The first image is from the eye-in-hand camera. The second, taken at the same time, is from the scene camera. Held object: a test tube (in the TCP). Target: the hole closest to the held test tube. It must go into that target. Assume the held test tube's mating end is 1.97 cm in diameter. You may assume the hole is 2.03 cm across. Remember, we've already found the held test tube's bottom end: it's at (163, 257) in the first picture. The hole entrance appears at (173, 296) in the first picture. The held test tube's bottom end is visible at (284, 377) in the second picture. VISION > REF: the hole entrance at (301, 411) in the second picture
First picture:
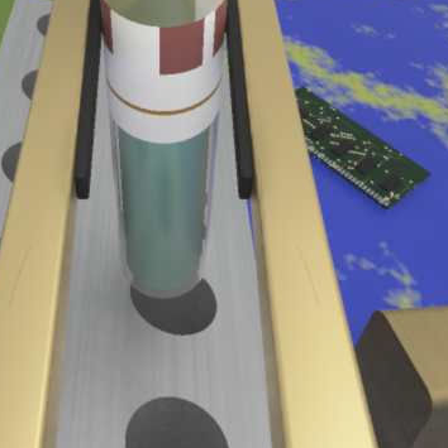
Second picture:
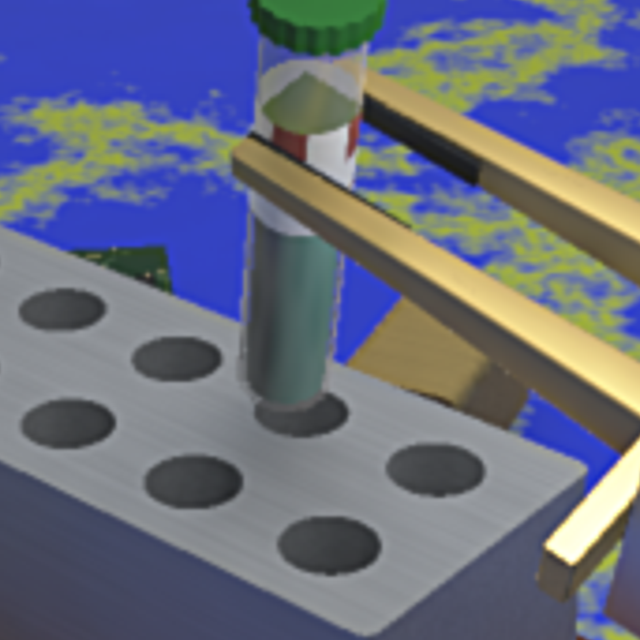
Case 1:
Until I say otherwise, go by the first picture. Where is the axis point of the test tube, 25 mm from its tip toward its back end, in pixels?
(163, 194)

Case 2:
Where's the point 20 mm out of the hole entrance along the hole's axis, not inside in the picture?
(196, 232)

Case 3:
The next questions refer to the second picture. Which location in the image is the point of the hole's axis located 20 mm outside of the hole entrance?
(301, 329)

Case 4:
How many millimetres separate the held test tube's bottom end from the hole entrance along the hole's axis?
10 mm

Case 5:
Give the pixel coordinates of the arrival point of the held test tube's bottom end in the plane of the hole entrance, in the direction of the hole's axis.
(284, 420)

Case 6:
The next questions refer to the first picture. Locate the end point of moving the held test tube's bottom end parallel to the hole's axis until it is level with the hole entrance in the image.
(152, 290)

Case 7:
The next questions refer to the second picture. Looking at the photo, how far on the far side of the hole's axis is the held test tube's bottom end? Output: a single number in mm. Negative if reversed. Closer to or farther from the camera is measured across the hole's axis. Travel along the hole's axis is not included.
-3

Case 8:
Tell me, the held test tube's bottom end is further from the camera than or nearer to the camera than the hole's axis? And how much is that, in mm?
3 mm nearer

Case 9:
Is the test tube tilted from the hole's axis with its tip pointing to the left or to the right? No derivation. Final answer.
left

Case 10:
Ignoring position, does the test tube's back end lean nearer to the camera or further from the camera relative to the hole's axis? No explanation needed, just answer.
nearer

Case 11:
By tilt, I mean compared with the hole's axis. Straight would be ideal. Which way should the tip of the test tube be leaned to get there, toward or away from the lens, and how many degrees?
Toward the lens, 21°

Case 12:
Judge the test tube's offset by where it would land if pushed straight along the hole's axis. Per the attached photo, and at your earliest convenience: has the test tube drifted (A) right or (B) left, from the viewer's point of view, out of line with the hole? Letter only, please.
B

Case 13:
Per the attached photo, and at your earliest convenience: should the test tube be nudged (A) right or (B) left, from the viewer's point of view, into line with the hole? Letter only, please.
A

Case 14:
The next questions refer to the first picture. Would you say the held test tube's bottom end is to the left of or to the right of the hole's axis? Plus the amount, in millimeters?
5 mm left

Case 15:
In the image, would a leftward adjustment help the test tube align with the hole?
No
